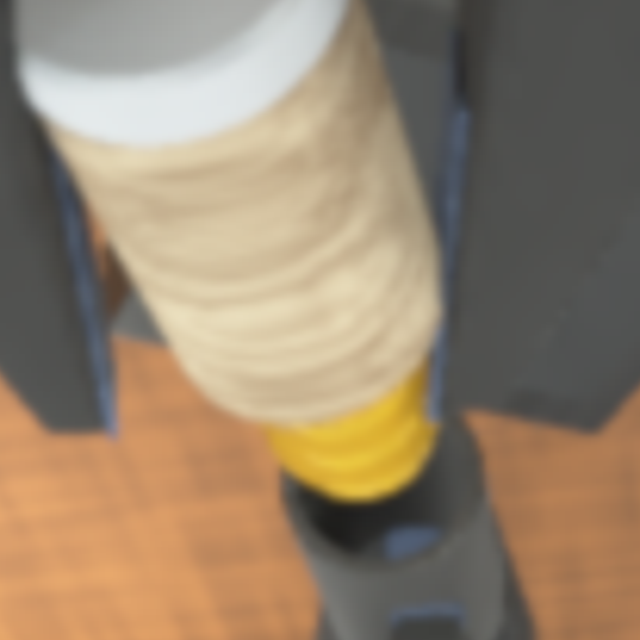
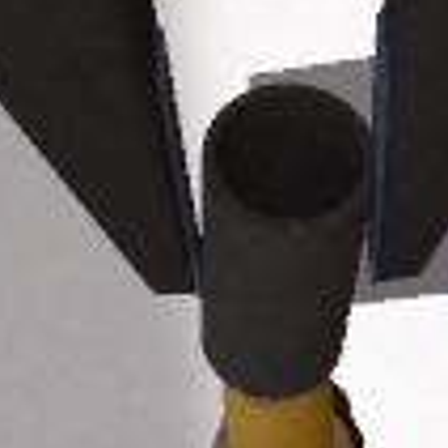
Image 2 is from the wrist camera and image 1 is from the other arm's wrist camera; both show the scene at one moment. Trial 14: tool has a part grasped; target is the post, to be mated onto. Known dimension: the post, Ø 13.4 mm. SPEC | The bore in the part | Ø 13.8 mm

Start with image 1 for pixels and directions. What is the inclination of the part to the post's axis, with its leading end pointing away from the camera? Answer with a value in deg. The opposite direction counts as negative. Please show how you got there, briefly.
Leading end at (380, 475)
30 mm back along its center line: (412, 582)
If it were straight, that would be at (437, 607)
The difference has a component of 31.7 px away from the camera
At about 10.19 px/mm, that's 31.7 / 10.19 = 3.1 mm
Its rear end leans asin(3.1 / 30) = 6° that way, so its leading end points towards the camera
Final answer: -6

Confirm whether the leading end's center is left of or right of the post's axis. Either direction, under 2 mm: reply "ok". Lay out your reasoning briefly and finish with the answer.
Leading end at (380, 475), post at (363, 432)
Gap along the axis ≈ 8.1 mm
Pushed straight on, it lands at (362, 432)
Its miss has a component of 0.8 px left
Scale that way ≈ 13.33 px/mm
Offset = 0.8 / 13.33 = 0.1 mm
Final answer: ok
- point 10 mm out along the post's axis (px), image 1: (386, 485)
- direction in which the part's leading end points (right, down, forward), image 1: [-0.17, -0.30, -0.94]
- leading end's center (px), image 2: (272, 335)
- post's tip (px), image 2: (275, 371)
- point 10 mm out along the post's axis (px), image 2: (271, 326)
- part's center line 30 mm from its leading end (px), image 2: (287, 187)
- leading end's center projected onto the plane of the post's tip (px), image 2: (275, 371)
